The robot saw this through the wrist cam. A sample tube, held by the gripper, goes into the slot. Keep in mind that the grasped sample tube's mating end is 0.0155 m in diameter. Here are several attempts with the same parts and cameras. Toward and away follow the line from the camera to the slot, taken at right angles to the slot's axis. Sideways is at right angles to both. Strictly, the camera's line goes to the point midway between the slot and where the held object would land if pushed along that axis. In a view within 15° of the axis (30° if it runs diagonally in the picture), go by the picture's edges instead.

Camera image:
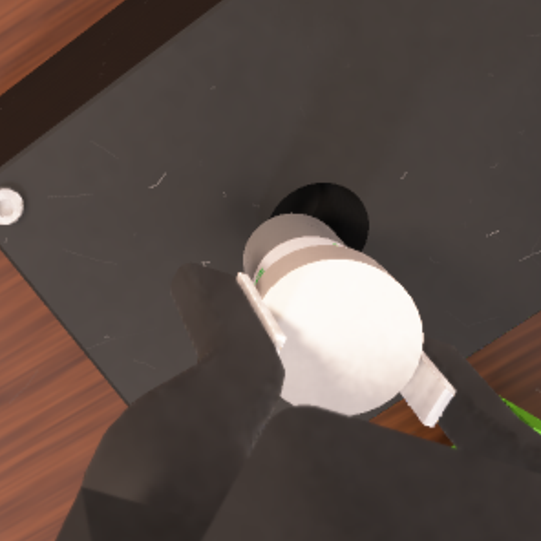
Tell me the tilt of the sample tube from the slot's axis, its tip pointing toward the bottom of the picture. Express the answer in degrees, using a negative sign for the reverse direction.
9
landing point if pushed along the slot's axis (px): (273, 241)
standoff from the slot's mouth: 9.1 mm

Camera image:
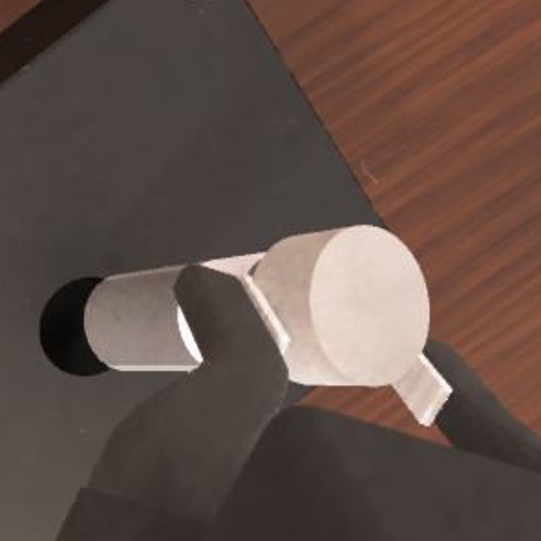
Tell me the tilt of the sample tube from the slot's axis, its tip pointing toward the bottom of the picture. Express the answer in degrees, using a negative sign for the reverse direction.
17
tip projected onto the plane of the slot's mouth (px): (96, 303)
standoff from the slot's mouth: 12.2 mm

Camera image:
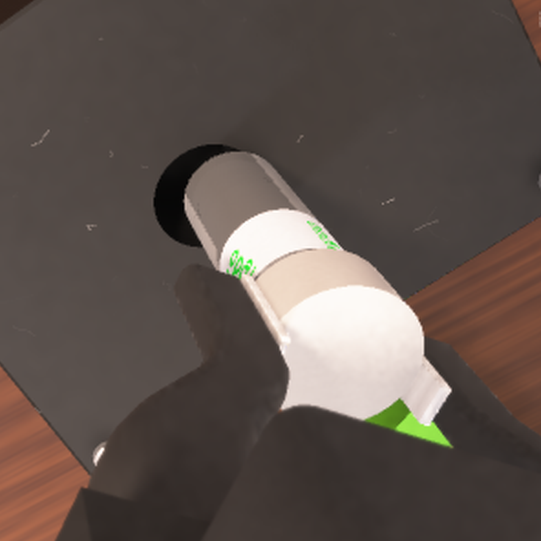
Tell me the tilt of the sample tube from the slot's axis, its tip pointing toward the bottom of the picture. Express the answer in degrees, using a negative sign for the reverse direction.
-1
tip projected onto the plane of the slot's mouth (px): (229, 192)
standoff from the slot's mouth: 1.0 mm

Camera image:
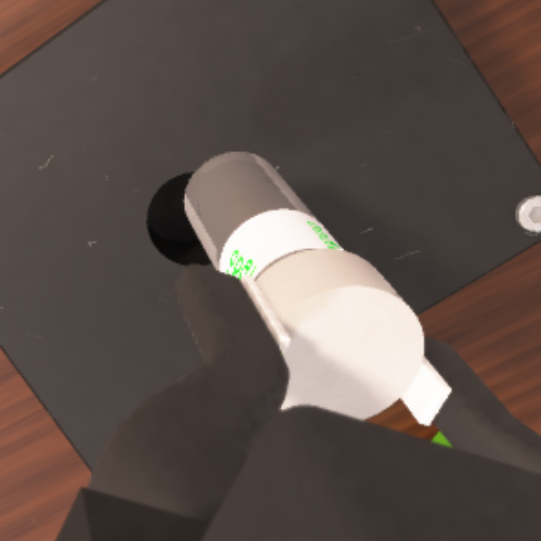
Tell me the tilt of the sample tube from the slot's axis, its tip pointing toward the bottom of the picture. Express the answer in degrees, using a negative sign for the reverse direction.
-12
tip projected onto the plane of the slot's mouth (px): (212, 174)
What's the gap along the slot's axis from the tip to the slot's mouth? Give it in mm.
Unclear from nearly end-on: probably 18 to 38 mm. A side view would help.

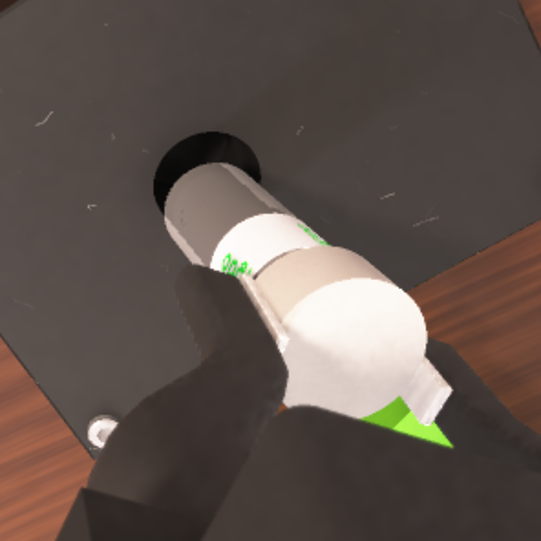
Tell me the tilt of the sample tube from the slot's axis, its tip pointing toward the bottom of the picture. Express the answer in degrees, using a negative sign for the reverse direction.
3
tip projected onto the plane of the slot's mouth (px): (201, 193)
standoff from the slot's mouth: 5.9 mm

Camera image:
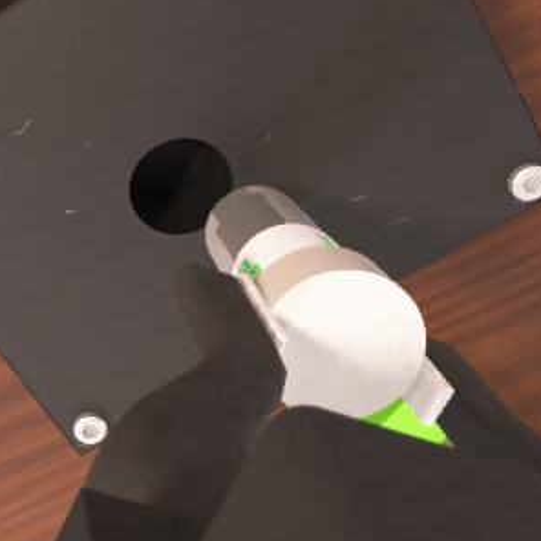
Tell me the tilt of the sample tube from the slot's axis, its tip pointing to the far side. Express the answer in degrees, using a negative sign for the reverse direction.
9
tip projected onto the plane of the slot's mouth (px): (235, 203)
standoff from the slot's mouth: 12.1 mm

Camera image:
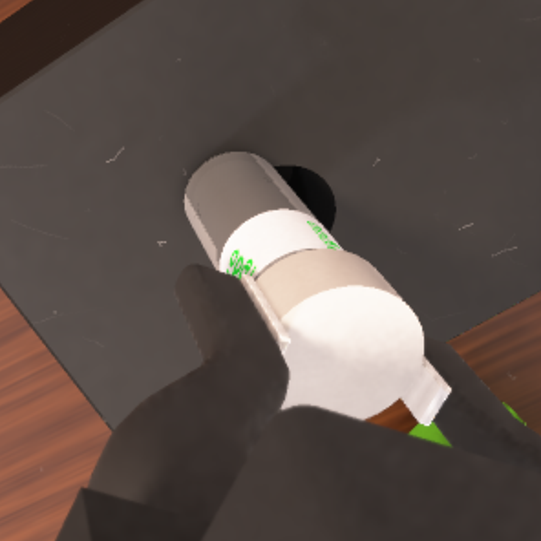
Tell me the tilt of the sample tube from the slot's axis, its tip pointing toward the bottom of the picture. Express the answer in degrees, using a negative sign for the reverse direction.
0
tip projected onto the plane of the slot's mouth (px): (230, 194)
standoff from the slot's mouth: 0.1 mm

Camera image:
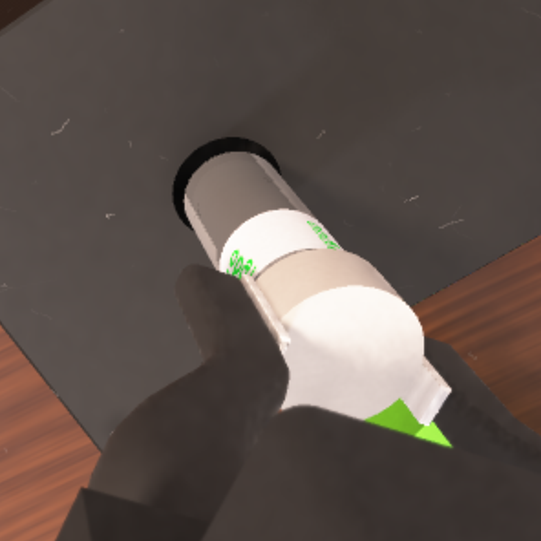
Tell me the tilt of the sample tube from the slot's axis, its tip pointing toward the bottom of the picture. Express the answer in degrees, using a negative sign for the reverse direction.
0
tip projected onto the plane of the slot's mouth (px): (226, 189)
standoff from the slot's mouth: 2.6 mm
